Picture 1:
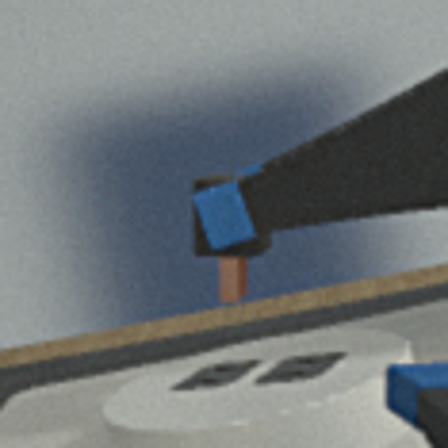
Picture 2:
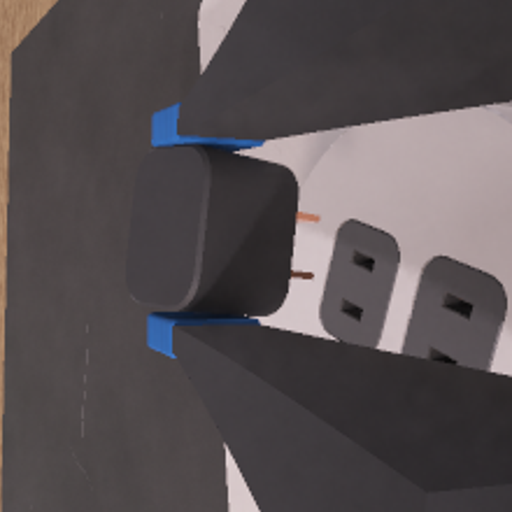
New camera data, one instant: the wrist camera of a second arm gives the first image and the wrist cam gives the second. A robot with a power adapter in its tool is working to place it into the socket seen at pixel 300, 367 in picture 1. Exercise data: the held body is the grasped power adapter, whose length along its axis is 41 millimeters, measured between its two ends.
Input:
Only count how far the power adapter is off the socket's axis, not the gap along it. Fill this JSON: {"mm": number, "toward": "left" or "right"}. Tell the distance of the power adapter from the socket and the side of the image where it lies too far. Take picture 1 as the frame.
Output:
{"mm": 17, "toward": "left"}

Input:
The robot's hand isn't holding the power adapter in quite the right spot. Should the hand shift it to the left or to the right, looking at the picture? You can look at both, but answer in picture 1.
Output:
It should shift it to the right.

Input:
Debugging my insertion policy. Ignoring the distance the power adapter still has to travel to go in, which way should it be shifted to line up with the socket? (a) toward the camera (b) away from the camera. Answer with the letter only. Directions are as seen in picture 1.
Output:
a

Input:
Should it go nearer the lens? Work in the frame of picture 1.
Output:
Yes

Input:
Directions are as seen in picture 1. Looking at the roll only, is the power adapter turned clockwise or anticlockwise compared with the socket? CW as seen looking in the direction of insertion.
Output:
anticlockwise

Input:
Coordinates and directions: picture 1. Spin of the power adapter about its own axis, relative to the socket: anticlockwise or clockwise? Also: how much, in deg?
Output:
anticlockwise, 15°

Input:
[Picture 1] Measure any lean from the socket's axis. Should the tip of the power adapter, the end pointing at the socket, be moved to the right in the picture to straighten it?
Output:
Yes

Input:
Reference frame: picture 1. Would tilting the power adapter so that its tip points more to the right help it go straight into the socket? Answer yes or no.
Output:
yes
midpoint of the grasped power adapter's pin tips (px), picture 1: [233, 299]
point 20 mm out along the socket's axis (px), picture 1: [287, 308]
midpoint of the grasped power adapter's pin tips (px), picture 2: [306, 247]
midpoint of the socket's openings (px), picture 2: [449, 333]
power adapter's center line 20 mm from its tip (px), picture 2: [242, 237]
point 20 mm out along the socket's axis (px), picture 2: [376, 333]
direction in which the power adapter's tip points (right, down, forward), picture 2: [0.78, 0.10, 0.62]
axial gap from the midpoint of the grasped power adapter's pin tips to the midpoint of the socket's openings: 23 mm
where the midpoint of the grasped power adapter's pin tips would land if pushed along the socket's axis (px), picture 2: [384, 252]
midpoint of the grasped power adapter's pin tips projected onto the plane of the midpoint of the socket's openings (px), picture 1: [248, 364]

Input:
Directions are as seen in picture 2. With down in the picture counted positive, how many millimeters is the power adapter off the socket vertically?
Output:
-18 mm

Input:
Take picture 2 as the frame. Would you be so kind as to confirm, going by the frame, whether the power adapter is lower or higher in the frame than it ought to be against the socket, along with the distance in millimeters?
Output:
Higher, 18 mm
